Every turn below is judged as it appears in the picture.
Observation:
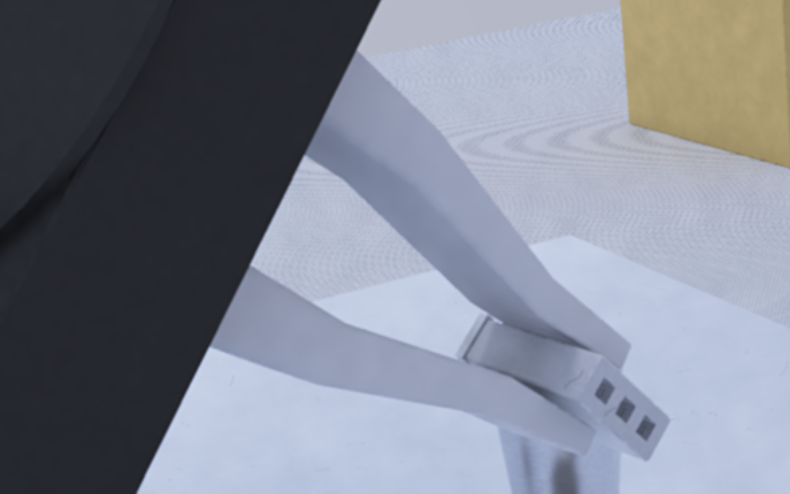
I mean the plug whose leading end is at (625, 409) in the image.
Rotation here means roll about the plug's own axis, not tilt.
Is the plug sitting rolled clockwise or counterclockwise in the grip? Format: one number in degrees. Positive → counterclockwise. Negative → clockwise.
-6.6
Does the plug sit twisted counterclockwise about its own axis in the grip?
No
